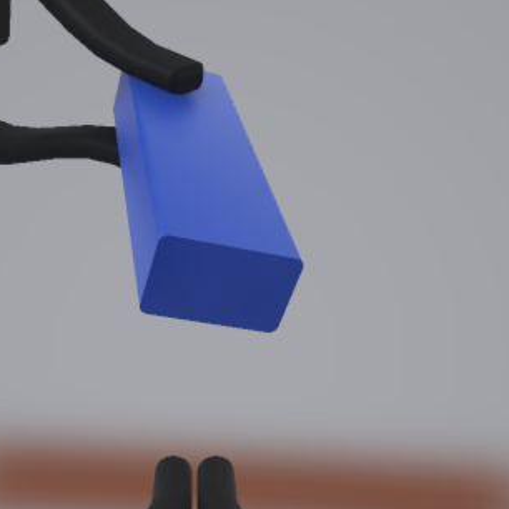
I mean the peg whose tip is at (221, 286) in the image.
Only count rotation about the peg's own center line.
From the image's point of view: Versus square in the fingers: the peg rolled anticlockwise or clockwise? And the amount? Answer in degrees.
6° clockwise
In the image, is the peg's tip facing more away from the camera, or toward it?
toward
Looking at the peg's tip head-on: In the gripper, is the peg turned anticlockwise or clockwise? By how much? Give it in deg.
6° clockwise
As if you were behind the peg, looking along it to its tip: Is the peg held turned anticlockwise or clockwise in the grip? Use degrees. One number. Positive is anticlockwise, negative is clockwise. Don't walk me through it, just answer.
+6
